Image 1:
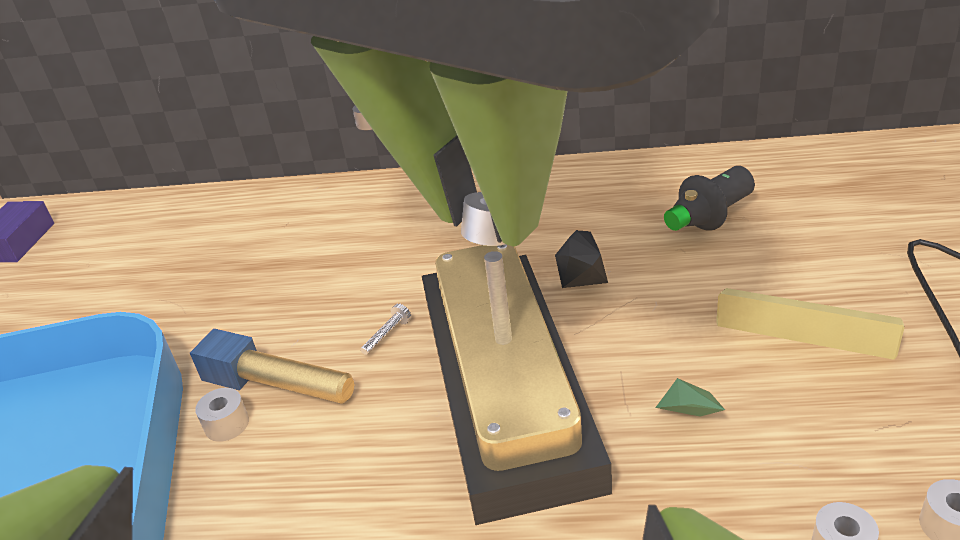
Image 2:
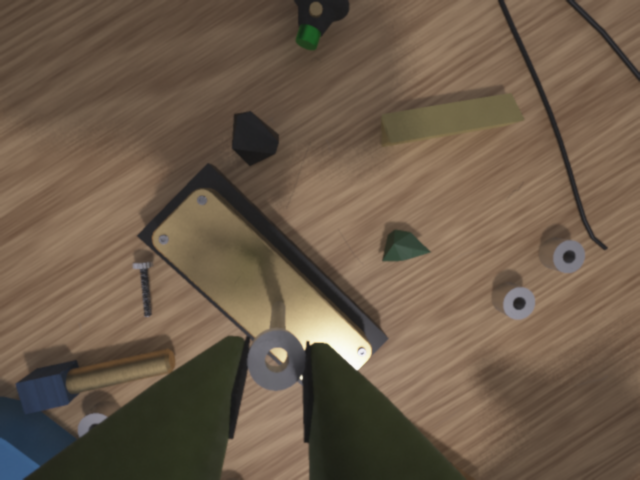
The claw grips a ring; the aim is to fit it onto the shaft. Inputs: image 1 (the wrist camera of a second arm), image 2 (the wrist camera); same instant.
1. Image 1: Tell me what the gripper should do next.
Tilt the ring's tail end 13 deg left and 10 deg toward the camera, pivoting on its leading end. Move the ring 1 mm right and 1 mm away from the camera. Then push it straight on.
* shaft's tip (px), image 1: (493, 256)
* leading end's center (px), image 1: (486, 235)
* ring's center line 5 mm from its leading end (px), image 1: (488, 221)
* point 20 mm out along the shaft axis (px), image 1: (487, 207)
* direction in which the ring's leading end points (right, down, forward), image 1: [-0.10, 0.89, 0.44]
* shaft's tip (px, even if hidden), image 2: (277, 339)
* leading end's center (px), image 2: (275, 354)
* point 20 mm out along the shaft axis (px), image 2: (275, 363)
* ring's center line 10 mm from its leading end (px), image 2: (276, 359)
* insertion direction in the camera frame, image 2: [-0.08, -0.12, 0.99]
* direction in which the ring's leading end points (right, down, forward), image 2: [-0.14, 0.16, 0.98]
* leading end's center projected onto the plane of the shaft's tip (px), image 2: (276, 343)
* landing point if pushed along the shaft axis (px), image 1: (490, 258)
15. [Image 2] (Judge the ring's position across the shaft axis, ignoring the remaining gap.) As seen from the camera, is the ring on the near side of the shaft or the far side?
far
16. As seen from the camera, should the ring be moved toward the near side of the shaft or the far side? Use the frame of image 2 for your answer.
near
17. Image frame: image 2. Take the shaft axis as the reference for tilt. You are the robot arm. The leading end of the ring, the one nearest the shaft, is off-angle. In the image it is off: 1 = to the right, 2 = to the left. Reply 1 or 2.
2
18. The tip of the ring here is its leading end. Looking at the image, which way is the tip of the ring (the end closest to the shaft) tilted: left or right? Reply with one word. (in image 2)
left
